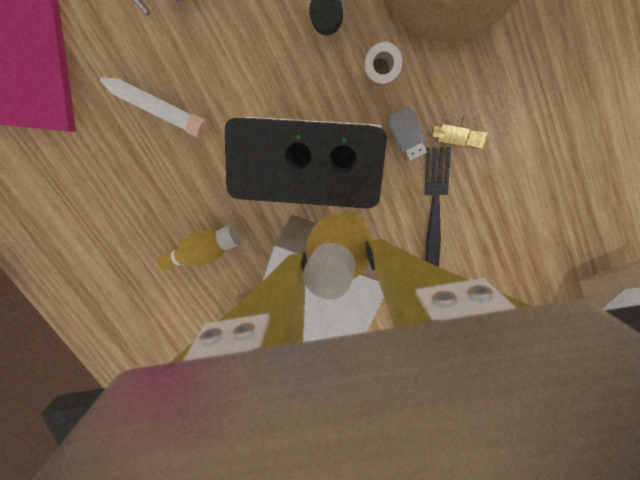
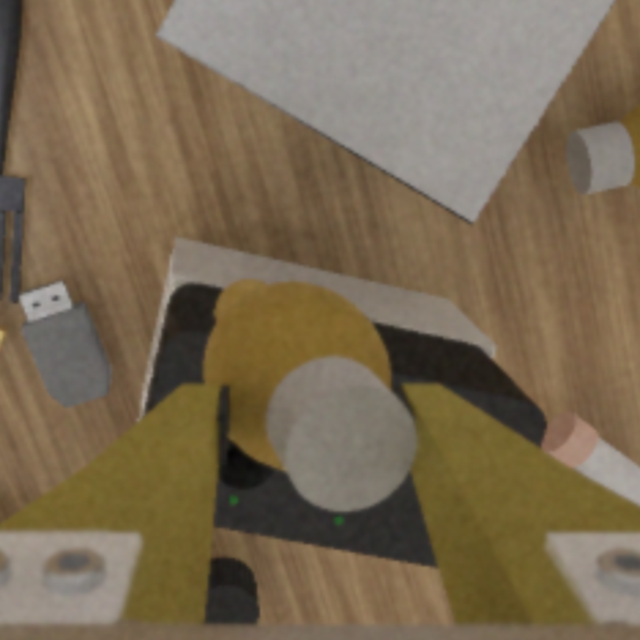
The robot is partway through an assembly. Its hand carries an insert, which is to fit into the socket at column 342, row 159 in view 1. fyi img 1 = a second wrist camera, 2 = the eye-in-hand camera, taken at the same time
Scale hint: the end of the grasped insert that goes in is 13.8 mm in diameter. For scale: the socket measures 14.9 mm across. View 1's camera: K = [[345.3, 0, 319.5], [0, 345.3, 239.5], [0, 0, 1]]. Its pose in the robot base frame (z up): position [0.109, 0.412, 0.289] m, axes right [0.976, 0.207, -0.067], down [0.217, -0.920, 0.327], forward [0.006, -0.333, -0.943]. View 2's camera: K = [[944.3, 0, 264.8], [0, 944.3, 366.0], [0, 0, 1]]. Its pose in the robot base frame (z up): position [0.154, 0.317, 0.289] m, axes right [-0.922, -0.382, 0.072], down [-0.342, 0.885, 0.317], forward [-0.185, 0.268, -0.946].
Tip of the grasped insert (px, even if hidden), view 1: (351,220)
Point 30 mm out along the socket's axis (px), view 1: (342,166)
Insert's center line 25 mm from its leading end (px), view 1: (345,235)
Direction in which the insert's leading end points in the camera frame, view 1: [0.21, -0.34, 0.92]
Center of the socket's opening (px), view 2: (244,458)
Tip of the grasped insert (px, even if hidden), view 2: (247,310)
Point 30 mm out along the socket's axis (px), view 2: (251,522)
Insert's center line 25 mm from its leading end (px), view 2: (273,345)
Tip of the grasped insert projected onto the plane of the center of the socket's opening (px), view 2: (246,307)
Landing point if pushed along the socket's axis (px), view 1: (351,220)
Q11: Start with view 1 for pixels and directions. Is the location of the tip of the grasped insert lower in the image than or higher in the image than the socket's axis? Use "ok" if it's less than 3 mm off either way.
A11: Lower
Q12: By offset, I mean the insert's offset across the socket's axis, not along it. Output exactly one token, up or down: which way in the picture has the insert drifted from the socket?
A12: down
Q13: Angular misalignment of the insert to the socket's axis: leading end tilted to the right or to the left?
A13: Right
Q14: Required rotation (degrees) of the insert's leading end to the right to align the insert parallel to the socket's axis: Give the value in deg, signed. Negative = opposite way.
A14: -8
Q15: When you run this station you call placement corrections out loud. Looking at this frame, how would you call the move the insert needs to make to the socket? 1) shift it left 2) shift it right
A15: 1
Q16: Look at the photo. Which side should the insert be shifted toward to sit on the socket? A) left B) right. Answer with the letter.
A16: A
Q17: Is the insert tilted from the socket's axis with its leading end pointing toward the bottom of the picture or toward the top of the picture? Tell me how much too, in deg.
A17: 1° up
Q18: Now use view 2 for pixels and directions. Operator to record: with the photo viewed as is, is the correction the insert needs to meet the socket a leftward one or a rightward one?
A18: Leftward
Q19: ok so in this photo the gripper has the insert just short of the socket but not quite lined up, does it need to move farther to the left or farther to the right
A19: farther to the left
